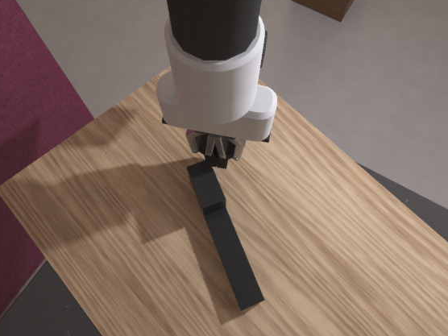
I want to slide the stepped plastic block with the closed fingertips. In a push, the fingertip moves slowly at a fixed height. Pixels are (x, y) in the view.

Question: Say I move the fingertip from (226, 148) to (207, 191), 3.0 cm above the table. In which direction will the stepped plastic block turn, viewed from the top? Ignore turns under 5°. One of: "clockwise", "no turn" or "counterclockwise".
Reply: counterclockwise
